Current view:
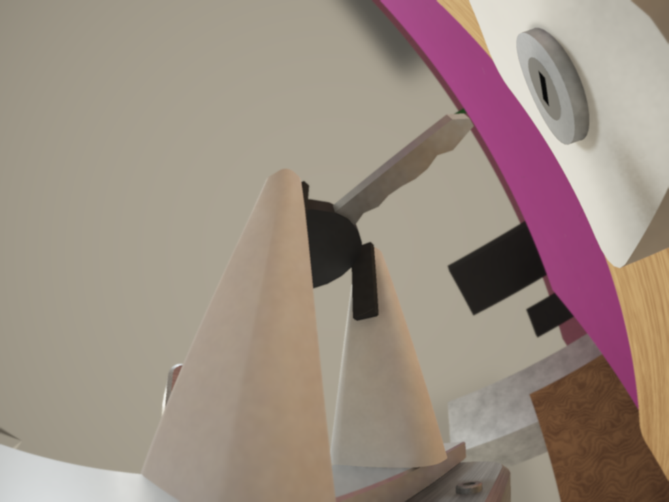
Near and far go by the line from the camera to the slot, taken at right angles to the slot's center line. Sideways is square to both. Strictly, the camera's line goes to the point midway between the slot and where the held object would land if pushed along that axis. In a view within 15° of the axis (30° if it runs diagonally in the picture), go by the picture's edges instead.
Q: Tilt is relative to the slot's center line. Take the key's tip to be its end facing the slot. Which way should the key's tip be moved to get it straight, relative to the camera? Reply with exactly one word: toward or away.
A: toward
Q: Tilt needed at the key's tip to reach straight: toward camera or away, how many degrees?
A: Toward, 8°
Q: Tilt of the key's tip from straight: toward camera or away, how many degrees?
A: Away, 8°
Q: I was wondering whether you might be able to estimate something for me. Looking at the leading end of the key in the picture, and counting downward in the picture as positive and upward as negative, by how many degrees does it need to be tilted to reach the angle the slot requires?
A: +14°
